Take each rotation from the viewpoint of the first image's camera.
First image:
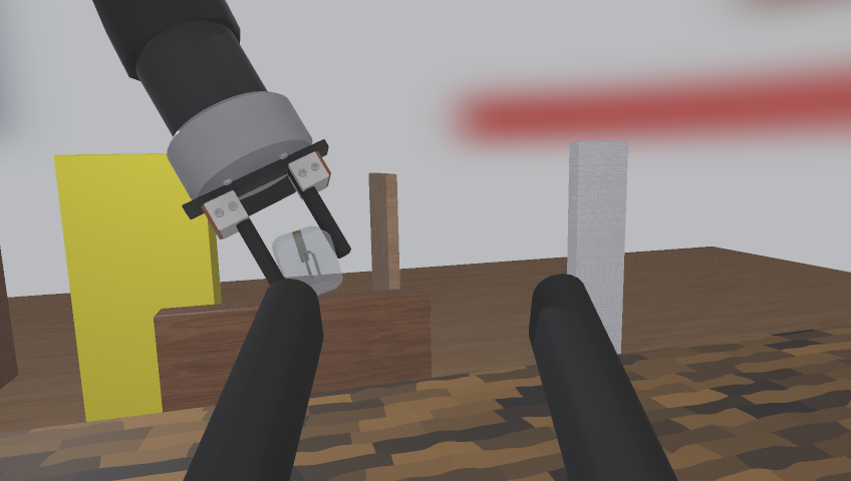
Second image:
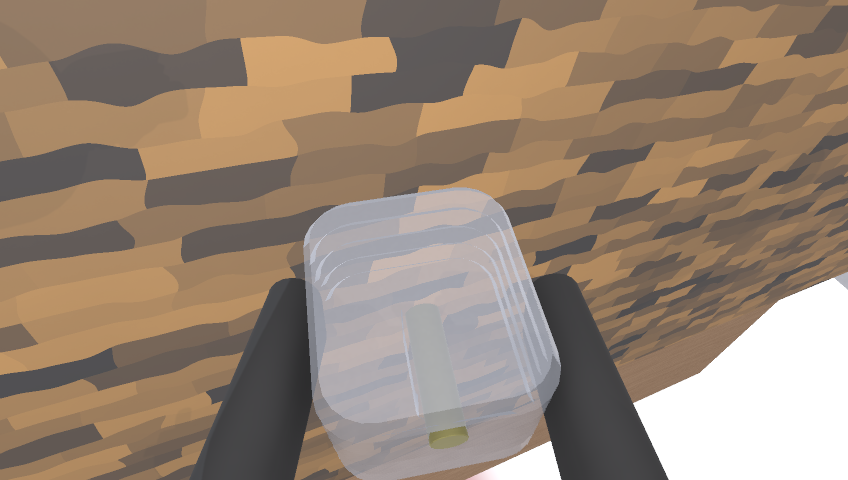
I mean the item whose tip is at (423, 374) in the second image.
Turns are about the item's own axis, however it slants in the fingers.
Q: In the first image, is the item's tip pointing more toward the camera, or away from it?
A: toward
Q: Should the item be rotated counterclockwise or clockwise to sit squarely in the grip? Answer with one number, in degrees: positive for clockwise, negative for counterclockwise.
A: -10
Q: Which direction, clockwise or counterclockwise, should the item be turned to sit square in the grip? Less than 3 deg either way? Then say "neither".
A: counterclockwise
